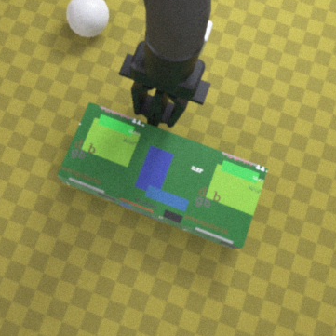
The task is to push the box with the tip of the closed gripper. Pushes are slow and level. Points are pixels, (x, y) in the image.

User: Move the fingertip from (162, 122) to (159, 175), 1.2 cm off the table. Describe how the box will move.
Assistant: It slides along with almost no turn.
